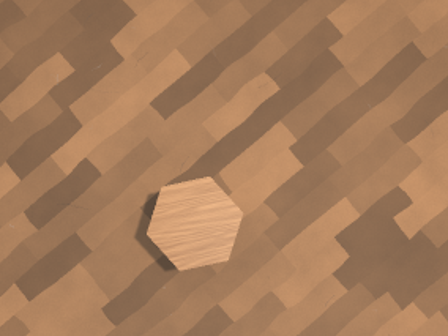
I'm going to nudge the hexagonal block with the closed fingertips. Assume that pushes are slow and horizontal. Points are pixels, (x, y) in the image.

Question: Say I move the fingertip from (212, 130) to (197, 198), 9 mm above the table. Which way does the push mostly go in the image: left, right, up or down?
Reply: down

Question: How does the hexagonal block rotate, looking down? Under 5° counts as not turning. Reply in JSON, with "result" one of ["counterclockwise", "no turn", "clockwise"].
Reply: {"result": "no turn"}
